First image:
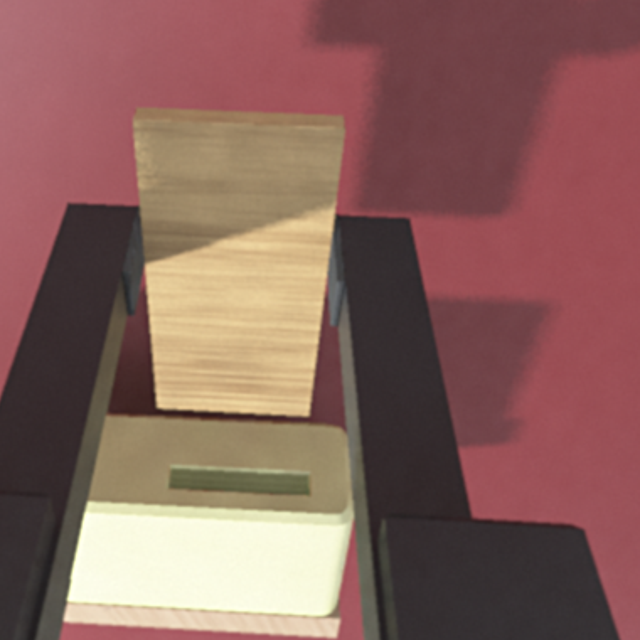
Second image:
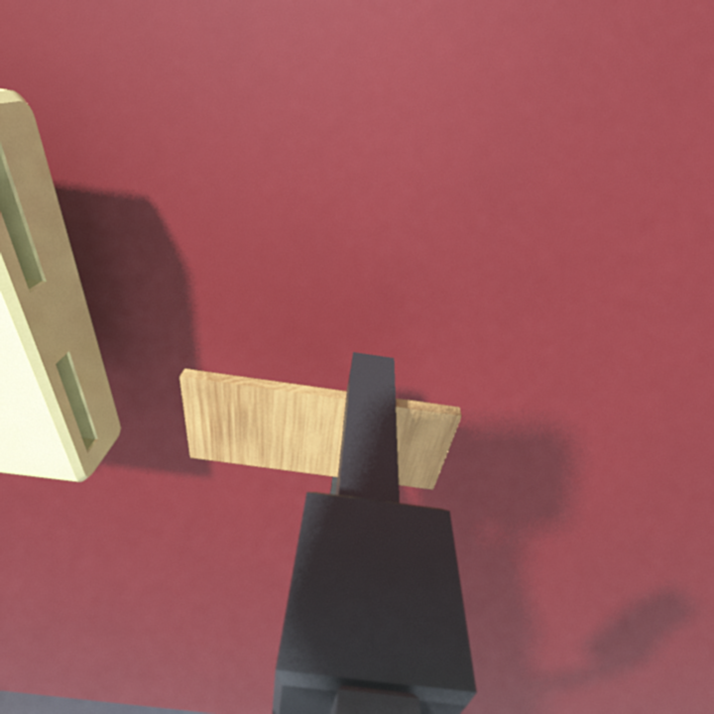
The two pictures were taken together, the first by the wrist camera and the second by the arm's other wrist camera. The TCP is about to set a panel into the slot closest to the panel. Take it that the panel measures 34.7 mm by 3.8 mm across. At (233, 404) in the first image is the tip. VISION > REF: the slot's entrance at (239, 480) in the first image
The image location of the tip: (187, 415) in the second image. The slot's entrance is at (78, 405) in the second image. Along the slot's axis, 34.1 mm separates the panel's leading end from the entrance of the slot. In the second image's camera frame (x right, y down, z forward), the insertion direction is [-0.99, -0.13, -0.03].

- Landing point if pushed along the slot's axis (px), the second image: (77, 402)
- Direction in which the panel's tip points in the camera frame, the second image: [-0.99, -0.14, -0.04]
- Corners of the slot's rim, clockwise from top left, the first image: (170, 466), (309, 473), (309, 494), (167, 487)
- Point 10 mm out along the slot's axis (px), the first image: (239, 460)

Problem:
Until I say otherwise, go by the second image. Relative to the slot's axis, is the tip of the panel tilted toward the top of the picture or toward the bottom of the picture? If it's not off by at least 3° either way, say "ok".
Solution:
ok
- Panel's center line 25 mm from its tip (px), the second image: (266, 426)

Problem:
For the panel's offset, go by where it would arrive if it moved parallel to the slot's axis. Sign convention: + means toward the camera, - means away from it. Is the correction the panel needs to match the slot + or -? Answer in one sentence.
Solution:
The correction is -.

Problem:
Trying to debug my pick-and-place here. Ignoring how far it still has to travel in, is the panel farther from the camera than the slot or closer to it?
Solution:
Closer
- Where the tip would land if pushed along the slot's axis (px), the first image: (233, 480)

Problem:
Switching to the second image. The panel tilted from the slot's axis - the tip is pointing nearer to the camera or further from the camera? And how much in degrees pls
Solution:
0.6° nearer

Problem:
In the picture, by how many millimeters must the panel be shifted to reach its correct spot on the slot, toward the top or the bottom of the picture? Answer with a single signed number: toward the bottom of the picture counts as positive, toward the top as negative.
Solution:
+1.0 mm

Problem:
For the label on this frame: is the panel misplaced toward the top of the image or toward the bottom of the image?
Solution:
Top
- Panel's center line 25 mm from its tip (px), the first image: (234, 337)
